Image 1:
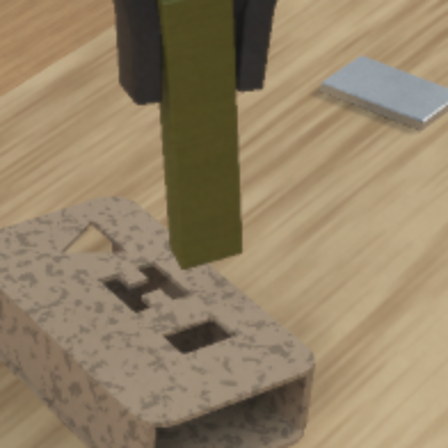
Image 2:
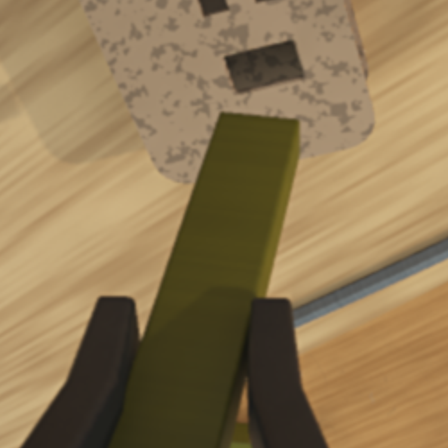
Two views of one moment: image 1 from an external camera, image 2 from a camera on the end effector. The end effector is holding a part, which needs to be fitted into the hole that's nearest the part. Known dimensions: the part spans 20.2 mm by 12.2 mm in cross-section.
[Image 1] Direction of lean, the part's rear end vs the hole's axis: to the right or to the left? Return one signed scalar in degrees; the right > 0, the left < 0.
-6
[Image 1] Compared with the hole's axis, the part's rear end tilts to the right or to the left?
left
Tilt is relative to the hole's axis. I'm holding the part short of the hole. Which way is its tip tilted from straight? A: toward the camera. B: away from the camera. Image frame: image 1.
B
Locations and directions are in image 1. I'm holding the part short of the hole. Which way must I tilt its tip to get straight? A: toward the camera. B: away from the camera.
A
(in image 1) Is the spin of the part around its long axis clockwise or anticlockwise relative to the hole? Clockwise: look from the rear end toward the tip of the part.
clockwise
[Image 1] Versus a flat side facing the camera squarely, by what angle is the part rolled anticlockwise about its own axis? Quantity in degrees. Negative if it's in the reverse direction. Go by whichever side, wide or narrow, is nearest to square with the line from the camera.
17
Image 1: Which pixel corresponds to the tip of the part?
(206, 250)
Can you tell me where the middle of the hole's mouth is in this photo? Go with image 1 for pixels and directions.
(198, 334)
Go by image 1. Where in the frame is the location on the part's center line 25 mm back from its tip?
(202, 187)
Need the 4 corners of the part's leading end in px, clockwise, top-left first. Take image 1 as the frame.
(168, 247), (230, 229), (243, 254), (181, 271)
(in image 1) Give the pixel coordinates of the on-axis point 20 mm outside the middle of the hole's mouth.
(203, 281)
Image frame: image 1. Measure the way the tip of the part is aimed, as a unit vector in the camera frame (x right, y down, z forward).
[0.11, 0.62, 0.77]
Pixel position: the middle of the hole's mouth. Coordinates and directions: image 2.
(263, 67)
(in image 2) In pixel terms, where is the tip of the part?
(260, 132)
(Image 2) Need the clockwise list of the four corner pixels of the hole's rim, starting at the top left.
(221, 57), (293, 40), (305, 77), (235, 94)
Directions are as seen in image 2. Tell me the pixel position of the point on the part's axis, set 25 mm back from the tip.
(239, 204)
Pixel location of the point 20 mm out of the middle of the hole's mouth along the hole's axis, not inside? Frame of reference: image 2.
(261, 107)
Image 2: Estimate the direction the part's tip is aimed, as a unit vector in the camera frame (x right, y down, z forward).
[0.17, -0.70, 0.70]
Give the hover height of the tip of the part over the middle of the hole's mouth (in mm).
31.3
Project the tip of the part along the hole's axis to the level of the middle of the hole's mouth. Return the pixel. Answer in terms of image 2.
(263, 67)
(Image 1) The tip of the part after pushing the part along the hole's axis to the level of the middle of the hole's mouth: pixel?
(198, 334)
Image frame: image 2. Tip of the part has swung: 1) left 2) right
2
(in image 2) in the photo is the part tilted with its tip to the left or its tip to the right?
right
